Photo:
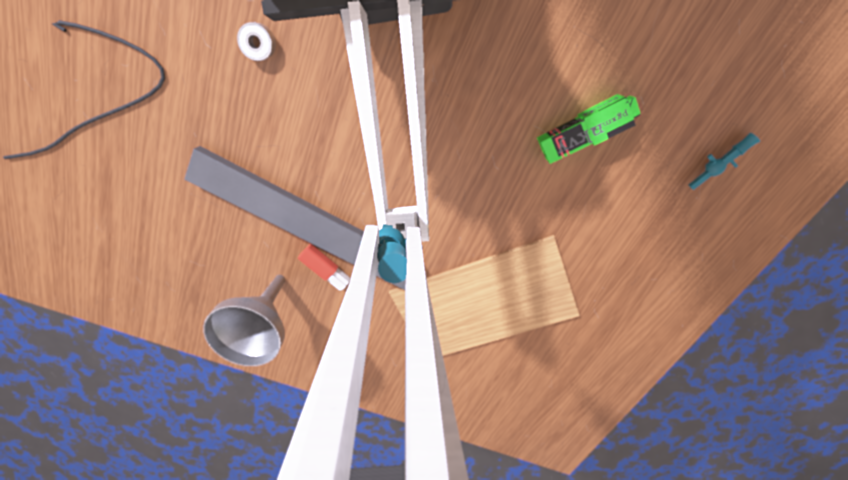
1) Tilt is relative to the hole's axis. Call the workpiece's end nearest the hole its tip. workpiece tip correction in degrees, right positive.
10
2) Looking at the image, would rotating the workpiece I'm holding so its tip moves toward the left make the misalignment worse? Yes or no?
Yes
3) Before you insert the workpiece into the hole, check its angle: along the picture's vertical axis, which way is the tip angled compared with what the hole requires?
Up
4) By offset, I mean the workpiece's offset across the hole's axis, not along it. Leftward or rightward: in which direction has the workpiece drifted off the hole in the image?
Leftward
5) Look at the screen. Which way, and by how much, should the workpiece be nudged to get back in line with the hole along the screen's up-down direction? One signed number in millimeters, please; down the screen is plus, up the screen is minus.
+2.5 mm
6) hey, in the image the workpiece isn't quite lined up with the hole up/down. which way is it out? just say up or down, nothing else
up
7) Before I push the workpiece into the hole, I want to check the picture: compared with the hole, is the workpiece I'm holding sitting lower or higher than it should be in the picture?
higher
